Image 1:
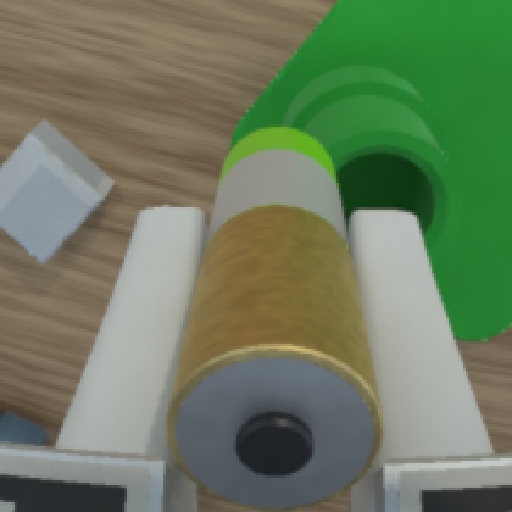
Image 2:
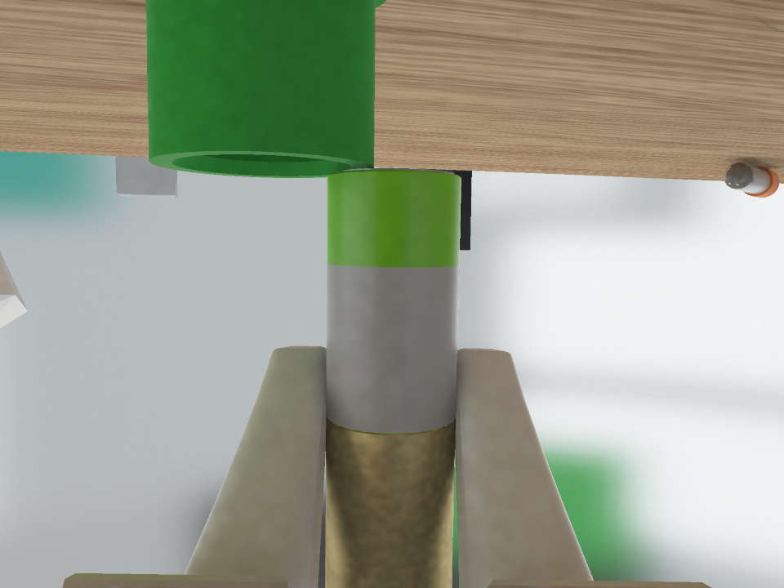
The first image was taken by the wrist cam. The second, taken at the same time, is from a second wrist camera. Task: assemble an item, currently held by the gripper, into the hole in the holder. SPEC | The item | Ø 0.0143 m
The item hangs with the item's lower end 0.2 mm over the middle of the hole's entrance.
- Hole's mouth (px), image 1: [379, 211]
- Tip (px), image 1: [278, 180]
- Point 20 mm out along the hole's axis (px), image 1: [401, 285]
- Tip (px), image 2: [394, 174]
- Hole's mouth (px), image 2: [265, 166]
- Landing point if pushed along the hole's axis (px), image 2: [394, 172]
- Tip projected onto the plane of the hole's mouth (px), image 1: [278, 180]
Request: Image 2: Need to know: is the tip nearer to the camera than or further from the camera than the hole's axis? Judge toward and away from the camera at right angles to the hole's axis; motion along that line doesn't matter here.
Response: Further
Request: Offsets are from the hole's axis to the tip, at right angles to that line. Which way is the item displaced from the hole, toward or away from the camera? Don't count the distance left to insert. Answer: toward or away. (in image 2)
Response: away
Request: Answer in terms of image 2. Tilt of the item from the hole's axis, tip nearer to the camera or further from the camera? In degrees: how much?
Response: Nearer, 1 degree
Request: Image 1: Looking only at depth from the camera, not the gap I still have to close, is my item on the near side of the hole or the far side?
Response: It's on the near side.
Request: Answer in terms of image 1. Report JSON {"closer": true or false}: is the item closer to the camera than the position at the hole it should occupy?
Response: {"closer": true}
